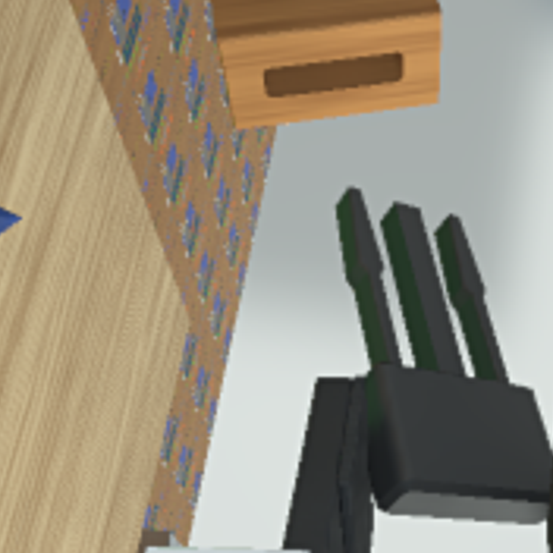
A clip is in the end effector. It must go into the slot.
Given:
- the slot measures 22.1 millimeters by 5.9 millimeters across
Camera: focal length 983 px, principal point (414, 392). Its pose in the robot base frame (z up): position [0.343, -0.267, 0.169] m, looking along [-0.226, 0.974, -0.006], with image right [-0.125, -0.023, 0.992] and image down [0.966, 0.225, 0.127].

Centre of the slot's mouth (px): (334, 75)
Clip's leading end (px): (398, 212)
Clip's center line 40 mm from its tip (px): (463, 456)
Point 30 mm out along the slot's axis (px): (366, 218)
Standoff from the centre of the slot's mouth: 30 mm
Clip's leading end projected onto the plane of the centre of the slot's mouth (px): (363, 70)
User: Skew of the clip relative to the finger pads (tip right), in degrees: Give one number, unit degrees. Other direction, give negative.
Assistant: -14.1
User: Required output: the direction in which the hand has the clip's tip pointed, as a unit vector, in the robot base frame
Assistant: [-0.89, 0.32, -0.31]
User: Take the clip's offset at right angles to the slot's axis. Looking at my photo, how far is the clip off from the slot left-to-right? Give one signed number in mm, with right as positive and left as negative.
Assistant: +5 mm
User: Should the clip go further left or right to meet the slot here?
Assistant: left
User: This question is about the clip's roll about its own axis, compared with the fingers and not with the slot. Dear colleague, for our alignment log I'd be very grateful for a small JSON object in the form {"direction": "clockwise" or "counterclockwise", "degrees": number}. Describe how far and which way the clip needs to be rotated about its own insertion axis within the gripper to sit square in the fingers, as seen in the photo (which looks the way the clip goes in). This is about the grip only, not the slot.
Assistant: {"direction": "counterclockwise", "degrees": 33.1}
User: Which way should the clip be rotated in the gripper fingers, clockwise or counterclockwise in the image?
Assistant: Counterclockwise
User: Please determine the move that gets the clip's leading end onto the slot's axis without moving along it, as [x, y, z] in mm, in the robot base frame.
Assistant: [1.5, -0.1, -4.4]
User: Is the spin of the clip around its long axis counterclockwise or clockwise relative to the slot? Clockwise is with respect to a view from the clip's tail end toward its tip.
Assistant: Clockwise
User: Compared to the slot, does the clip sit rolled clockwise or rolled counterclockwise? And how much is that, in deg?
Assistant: Clockwise, 31.0°
